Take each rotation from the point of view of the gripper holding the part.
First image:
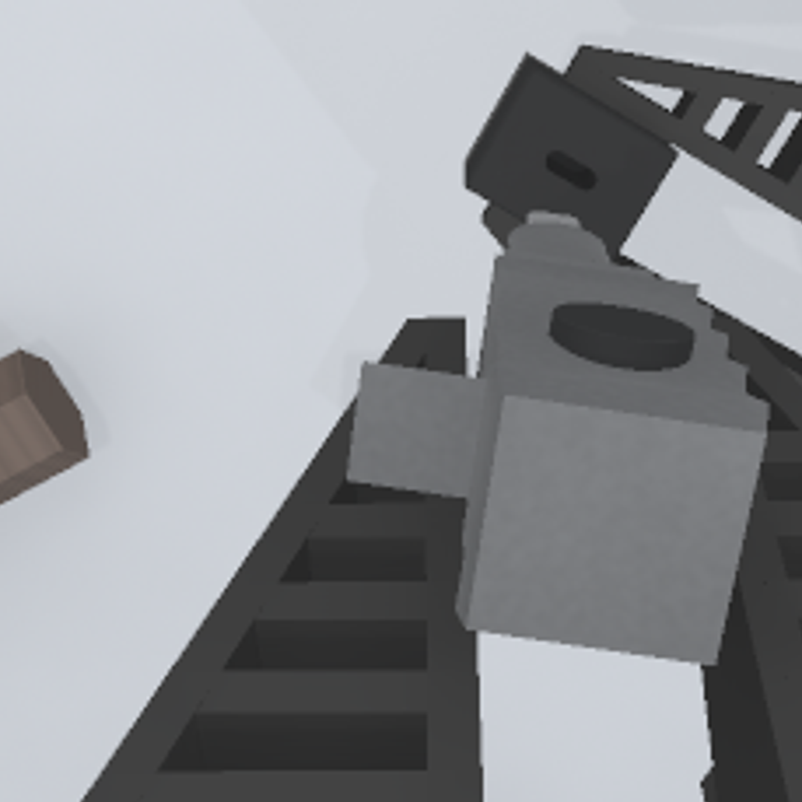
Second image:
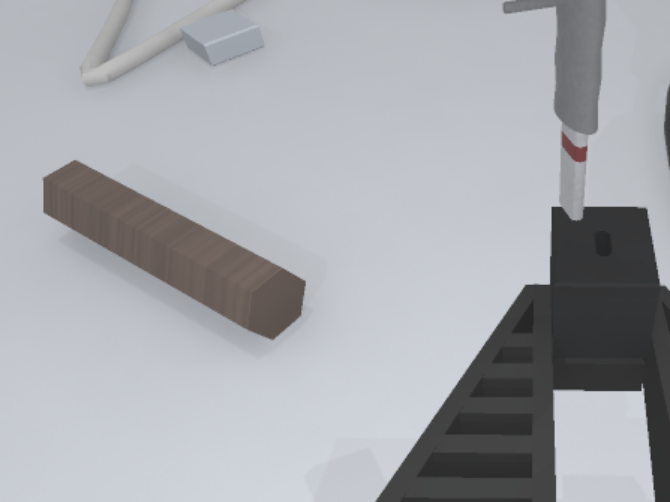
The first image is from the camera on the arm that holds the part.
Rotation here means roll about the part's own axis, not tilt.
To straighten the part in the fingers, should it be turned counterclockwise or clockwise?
Counterclockwise
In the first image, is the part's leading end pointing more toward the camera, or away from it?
Away
